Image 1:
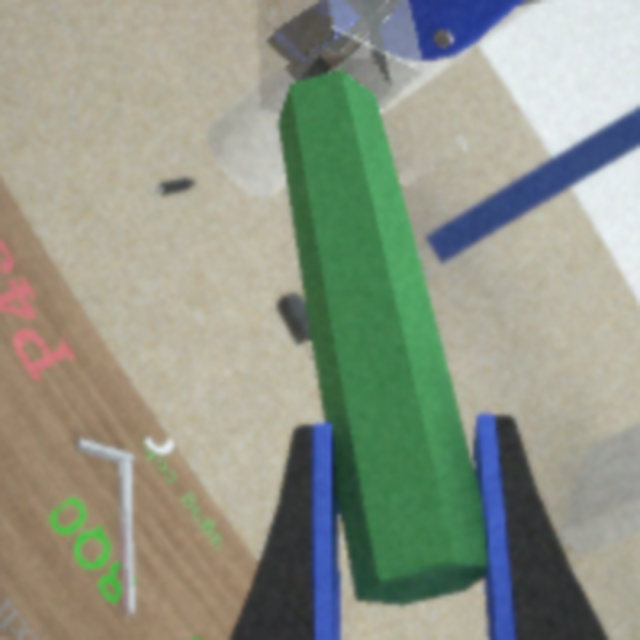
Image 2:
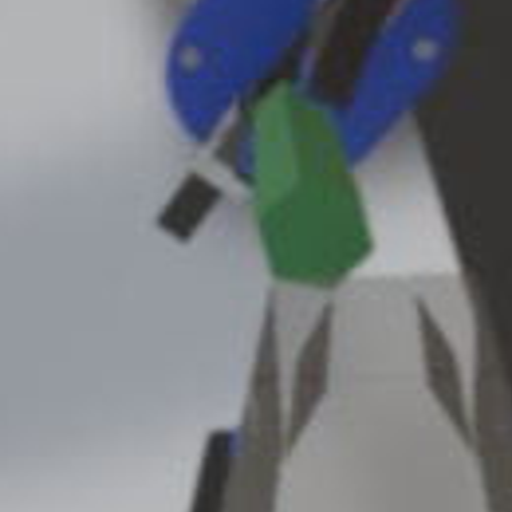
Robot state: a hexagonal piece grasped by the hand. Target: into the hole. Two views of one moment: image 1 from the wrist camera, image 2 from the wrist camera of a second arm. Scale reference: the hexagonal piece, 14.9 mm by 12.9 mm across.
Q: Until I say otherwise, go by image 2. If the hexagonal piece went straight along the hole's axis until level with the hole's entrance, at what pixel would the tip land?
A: (309, 280)
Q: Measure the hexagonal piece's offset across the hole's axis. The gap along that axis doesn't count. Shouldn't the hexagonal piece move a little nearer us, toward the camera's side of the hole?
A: No
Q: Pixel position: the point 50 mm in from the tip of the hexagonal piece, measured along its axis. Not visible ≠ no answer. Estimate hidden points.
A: (297, 142)
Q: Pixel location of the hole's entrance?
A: (376, 355)
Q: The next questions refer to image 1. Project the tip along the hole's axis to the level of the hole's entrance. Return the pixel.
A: (319, 43)
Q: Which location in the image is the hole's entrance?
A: (341, 89)
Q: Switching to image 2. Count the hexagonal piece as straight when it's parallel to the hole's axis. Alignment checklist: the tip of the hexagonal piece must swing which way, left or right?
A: left
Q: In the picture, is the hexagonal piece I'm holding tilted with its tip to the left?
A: No
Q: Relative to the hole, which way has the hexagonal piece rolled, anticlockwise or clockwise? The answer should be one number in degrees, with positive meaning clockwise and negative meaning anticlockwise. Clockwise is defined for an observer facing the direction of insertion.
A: -18
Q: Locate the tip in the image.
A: (315, 236)
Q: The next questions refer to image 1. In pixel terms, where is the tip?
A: (326, 107)
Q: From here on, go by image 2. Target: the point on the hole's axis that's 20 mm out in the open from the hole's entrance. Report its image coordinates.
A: (374, 288)
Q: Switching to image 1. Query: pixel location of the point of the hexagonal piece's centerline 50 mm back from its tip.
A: (388, 405)
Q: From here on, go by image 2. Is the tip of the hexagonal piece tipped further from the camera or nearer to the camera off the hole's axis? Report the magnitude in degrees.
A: 0 degrees
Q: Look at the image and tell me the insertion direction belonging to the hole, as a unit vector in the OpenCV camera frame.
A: [-0.01, 0.46, -0.89]
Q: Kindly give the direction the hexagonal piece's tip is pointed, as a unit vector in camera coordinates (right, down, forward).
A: [0.10, 0.46, -0.88]
